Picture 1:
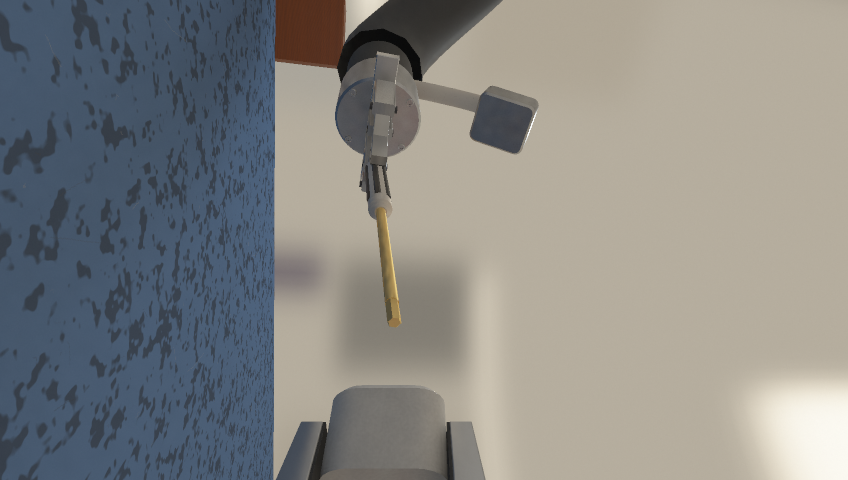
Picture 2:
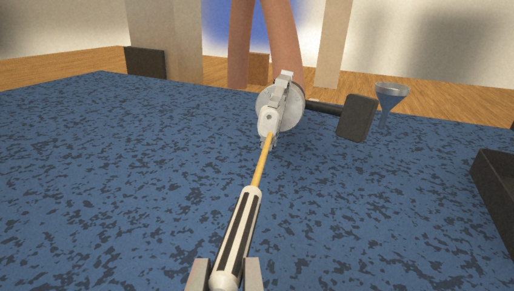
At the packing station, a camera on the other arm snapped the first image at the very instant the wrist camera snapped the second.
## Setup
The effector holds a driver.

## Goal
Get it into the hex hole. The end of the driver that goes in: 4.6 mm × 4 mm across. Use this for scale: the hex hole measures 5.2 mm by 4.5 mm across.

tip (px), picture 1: [394, 322]
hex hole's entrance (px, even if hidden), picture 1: [417, 402]
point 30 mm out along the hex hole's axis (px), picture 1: [418, 315]
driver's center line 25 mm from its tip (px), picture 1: [388, 278]
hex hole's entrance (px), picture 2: [269, 117]
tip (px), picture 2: [270, 133]
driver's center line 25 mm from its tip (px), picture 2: [266, 146]
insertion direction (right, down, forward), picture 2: [-0.04, -0.35, 0.94]
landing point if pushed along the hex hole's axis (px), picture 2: [268, 124]
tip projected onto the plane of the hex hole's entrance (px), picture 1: [389, 400]

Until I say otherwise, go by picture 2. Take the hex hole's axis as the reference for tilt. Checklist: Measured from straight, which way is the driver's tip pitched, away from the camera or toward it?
The tip is pitched 2° toward the camera.

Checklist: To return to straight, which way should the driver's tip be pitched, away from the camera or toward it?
The tip should be pitched 2° away from the camera.

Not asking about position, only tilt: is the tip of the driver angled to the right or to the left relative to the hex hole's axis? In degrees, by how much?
13 degrees right

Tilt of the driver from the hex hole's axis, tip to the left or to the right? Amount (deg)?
13 degrees right

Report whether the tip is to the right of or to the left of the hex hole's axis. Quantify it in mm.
3.1 mm left

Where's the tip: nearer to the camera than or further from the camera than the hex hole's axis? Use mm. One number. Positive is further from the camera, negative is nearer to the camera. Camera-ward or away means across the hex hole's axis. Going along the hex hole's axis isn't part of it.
6.6

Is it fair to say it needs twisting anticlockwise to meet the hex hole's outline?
Yes

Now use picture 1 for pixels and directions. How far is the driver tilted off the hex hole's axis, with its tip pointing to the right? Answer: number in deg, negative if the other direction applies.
7

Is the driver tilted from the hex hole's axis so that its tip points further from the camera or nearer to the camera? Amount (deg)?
11 degrees nearer
